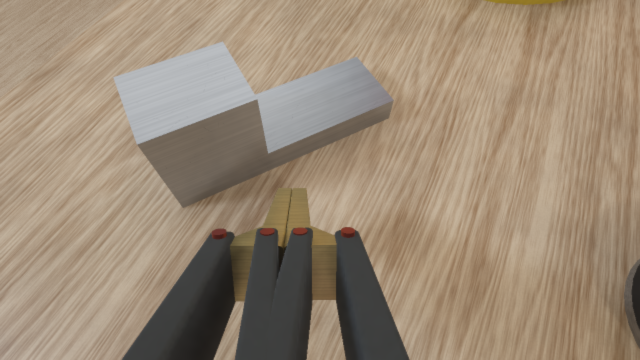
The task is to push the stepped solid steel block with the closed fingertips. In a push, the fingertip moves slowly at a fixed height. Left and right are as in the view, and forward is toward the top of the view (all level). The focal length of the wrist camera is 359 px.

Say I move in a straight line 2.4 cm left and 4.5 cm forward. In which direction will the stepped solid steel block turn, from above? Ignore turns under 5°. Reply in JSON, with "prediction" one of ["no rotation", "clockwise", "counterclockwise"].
{"prediction": "no rotation"}

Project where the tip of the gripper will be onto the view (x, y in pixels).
(250, 129)

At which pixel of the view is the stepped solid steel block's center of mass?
(241, 122)

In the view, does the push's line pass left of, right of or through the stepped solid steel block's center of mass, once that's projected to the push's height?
Through it

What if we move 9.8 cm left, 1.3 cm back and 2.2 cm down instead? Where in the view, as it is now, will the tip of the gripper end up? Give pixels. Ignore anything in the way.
(89, 252)

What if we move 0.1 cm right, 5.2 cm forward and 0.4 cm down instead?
(297, 123)

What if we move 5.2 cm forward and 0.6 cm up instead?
(296, 110)

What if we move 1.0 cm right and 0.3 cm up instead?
(314, 206)

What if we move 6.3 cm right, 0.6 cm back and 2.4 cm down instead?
(420, 240)

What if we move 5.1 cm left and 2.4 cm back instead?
(166, 260)
